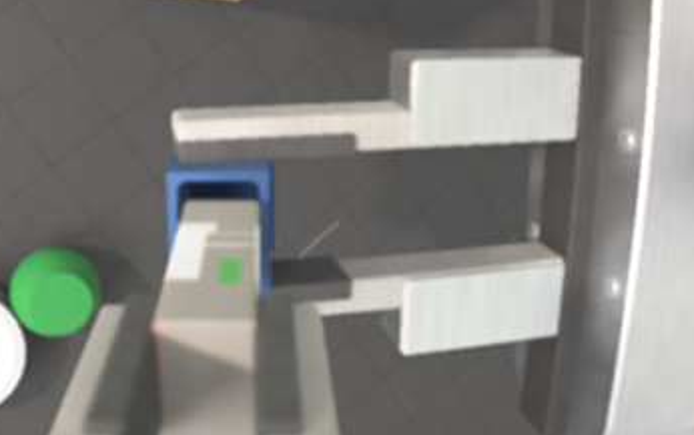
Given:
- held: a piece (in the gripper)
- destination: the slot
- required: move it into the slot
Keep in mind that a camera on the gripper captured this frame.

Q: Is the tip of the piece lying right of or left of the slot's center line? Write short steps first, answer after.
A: Tip at (223, 253), slot at (218, 238)
Gap along the axis ≈ 6.6 mm
Pushed straight in, it lands at (224, 241)
Its miss has a component of 6.0 px right
Scale that way ≈ 5.09 px/mm
Offset = 6.0 / 5.09 = 1.2 mm
Answer: right
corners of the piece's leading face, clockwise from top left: (189, 203), (255, 203), (256, 301), (192, 301)
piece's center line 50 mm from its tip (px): (209, 376)
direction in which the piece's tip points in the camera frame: [-0.01, -0.24, 0.97]
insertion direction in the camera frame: [-0.01, -0.24, 0.97]
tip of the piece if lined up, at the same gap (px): (217, 250)
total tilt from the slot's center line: 0°
